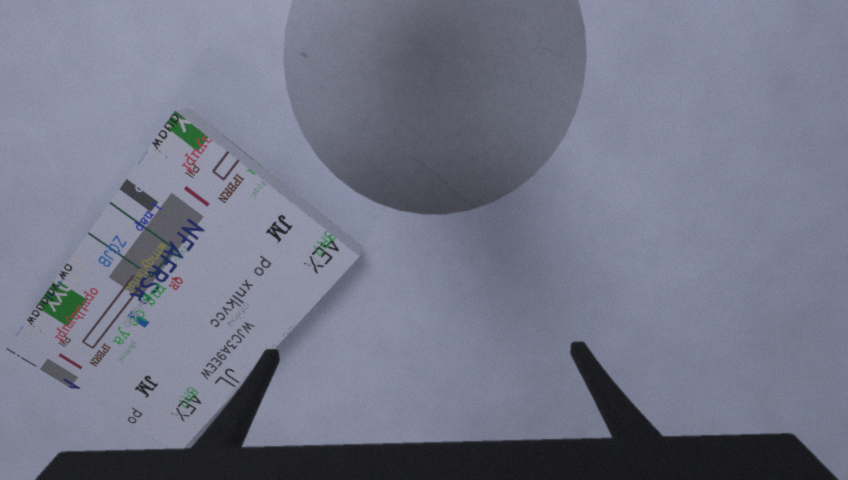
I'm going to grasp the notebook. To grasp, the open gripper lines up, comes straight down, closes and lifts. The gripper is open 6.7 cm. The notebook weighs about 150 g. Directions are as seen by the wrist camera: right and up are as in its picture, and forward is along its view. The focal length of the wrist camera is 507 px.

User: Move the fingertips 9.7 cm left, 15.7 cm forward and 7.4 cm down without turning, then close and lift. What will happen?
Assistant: A finger hits the notebook on the way in.

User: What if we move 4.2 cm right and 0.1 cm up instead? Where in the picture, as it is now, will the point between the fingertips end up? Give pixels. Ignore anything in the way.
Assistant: [608, 346]

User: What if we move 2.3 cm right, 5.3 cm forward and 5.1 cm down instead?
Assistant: [491, 469]
